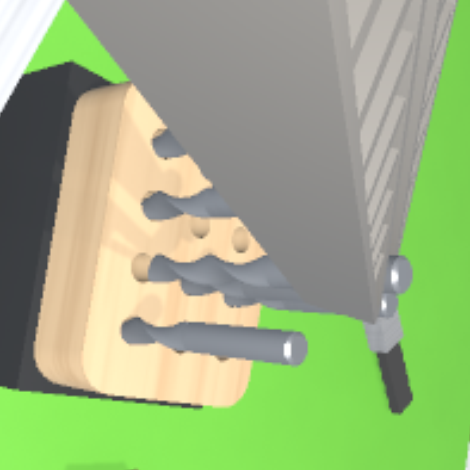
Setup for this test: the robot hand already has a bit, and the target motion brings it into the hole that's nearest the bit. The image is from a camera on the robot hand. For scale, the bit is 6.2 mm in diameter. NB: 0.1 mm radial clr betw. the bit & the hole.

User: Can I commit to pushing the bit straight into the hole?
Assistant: Yes. It's lined up and straight, so guide it straight in.
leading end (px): (154, 268)
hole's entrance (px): (143, 267)
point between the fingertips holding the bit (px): (351, 282)
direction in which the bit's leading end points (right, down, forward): [-0.80, -0.11, 0.59]
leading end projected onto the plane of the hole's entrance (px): (143, 267)
